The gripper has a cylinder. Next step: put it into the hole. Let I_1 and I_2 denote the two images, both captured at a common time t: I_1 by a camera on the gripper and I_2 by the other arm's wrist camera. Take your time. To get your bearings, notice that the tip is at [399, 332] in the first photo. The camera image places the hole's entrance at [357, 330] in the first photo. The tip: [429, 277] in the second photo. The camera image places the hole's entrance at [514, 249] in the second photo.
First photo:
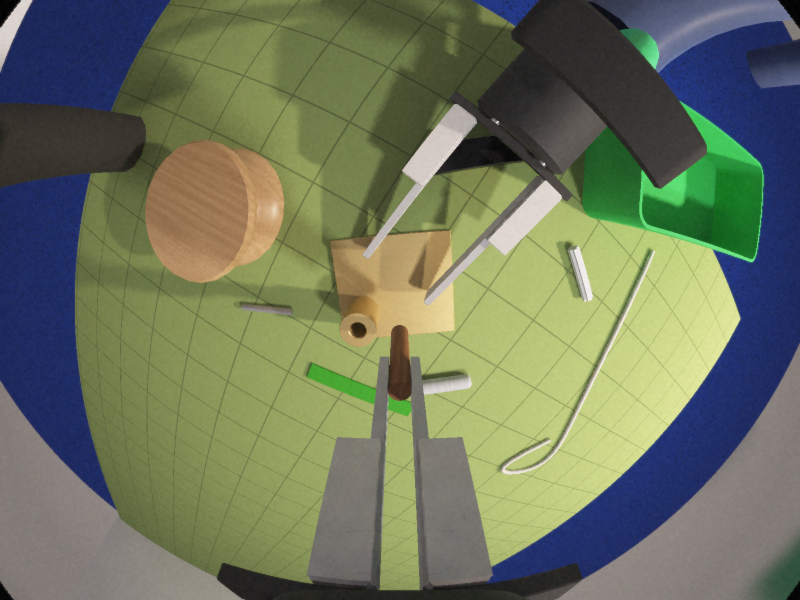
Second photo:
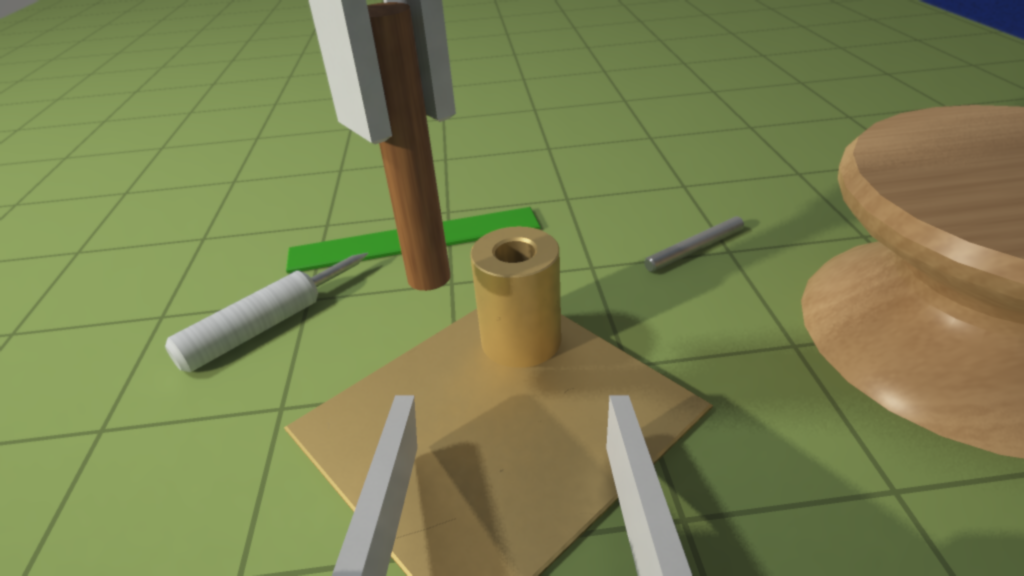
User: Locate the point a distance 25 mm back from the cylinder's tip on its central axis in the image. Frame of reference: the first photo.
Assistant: [399, 350]
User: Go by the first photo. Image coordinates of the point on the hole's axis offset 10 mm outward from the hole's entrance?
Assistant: [355, 336]
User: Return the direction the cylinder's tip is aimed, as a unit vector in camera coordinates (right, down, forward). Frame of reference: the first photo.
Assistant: [0.00, -0.34, 0.94]
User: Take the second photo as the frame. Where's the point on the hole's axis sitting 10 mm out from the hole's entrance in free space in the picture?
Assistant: [512, 220]
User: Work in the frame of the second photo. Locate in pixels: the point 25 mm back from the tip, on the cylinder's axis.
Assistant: [413, 193]
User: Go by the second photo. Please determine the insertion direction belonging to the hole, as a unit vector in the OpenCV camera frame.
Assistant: [0.06, 0.79, 0.61]
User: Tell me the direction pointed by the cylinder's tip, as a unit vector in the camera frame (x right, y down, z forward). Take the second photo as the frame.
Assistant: [0.06, 0.79, 0.61]
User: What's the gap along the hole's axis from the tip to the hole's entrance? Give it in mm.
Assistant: 5 mm
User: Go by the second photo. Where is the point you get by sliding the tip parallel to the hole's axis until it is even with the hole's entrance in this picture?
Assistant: [431, 292]
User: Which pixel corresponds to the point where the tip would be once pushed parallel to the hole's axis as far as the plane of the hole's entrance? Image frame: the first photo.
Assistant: [399, 329]
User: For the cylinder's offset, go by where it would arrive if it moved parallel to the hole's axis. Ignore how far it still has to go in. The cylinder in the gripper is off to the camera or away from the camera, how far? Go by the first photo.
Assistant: To the camera, 6 mm.
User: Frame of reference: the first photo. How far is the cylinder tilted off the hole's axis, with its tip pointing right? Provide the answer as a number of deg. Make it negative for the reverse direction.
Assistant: 0
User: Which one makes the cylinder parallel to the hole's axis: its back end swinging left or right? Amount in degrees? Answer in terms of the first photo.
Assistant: 0°
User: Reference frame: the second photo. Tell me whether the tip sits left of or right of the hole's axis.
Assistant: left
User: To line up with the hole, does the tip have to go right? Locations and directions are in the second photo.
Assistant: yes
